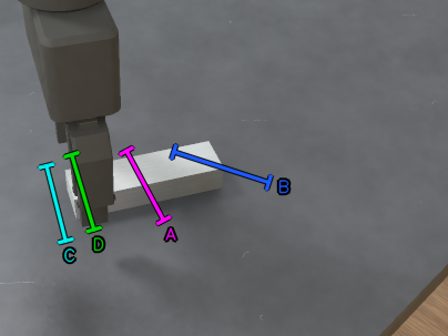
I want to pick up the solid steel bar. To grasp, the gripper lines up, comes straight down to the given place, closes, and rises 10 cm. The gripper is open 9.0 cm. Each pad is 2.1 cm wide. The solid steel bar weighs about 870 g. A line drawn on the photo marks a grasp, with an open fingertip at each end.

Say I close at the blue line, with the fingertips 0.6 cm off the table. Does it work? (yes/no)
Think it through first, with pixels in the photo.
Open fingertips: (173, 151) and (268, 182)
Way in: clear.
The fingers overlap it by 1.8 cm from their tips.
They meet a corner or a slope.
That's too steep for friction to hold.
Answer: no
